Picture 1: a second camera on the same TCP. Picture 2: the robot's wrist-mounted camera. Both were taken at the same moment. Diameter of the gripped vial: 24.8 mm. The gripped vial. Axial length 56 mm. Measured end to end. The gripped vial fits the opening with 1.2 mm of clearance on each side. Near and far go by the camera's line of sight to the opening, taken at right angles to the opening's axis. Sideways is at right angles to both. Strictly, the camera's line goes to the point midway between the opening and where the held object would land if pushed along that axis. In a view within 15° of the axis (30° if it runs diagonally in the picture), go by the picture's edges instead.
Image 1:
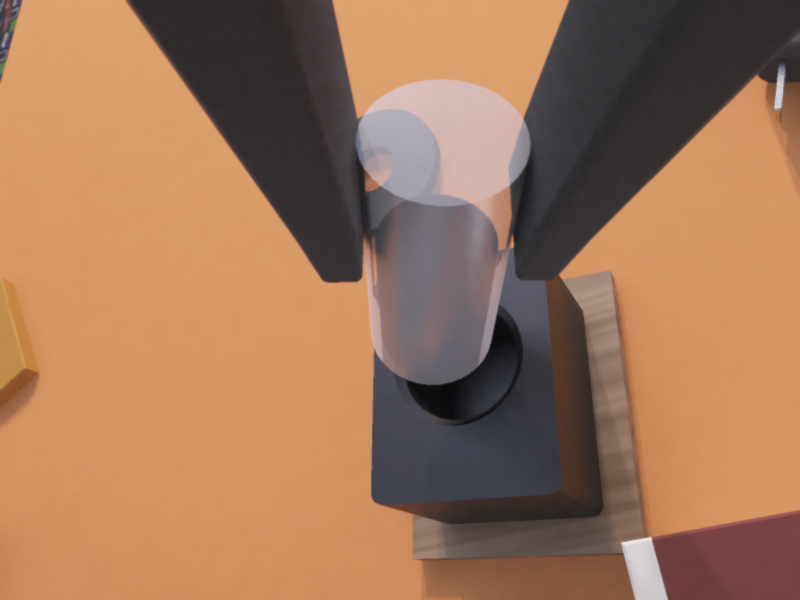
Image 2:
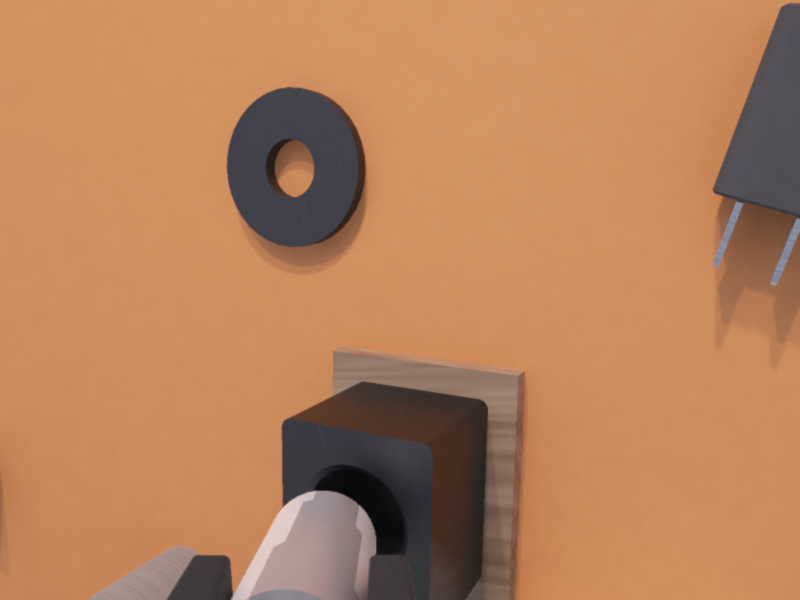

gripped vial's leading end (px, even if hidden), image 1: (431,332)
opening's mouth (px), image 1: (456,357)
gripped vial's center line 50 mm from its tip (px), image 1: (441,166)
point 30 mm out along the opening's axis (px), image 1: (396,310)
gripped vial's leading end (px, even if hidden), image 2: (322,542)
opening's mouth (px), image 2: (352,523)
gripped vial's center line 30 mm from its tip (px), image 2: (306,598)
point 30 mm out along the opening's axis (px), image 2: (281,583)
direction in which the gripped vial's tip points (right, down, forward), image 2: [0.00, -0.01, 1.00]
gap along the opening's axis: 13 mm
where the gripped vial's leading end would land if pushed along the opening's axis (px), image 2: (351,518)
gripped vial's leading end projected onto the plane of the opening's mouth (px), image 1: (455,352)
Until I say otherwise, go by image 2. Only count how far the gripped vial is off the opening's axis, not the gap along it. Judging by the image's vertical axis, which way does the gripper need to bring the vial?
Down
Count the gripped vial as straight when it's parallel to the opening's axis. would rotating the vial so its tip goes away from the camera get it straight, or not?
no
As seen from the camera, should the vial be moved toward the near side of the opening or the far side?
far
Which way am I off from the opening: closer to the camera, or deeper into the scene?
Closer to the camera.
